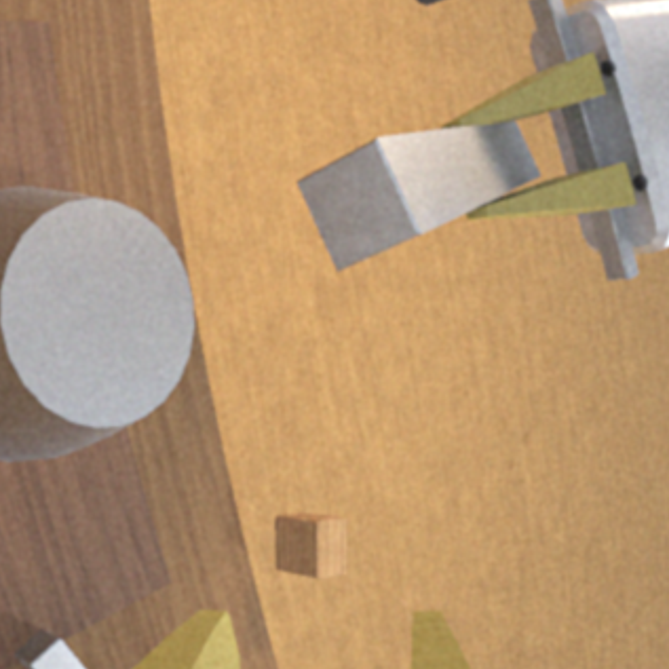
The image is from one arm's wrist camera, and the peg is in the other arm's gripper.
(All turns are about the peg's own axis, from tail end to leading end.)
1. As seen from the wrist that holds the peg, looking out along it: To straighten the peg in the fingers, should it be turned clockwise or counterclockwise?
Counterclockwise
